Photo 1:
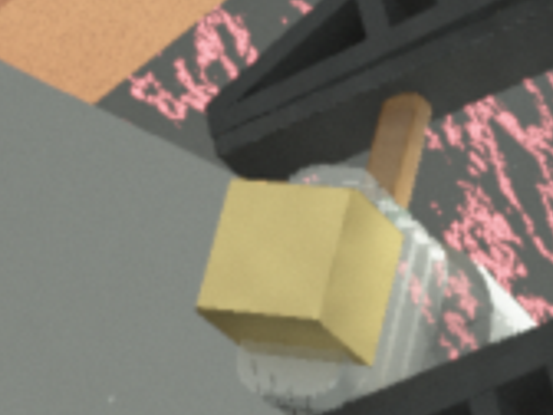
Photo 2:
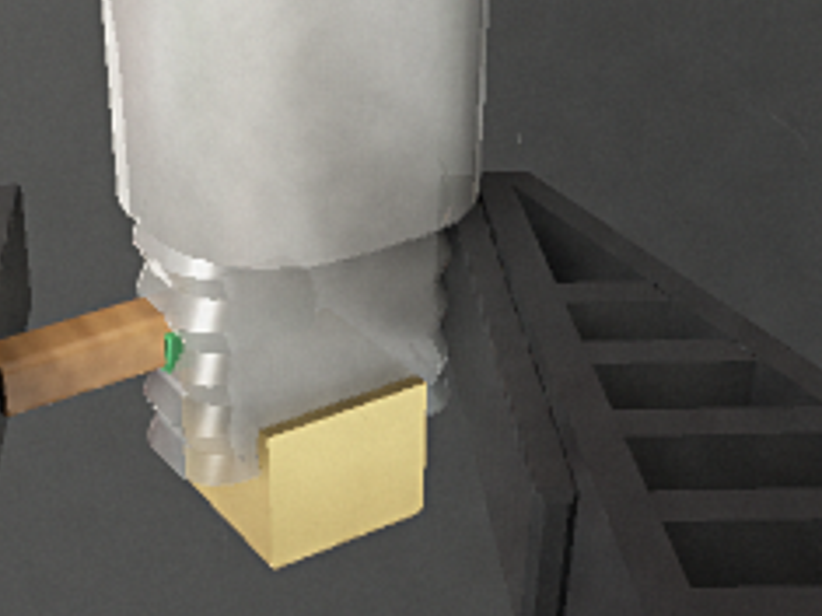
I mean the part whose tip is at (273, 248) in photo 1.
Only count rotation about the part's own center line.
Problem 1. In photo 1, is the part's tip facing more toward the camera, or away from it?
Toward
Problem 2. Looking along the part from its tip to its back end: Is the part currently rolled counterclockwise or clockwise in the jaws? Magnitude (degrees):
Clockwise, 29.0 degrees
